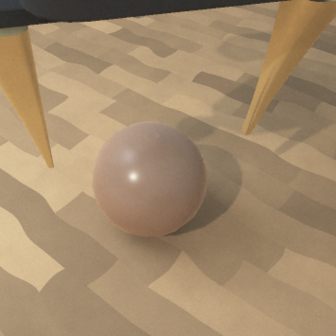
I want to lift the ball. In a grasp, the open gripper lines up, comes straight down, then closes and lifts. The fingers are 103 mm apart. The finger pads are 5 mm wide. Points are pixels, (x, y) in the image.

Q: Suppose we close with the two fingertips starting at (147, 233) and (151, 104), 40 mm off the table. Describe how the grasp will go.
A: It's held firmly, and lifts cleanly.
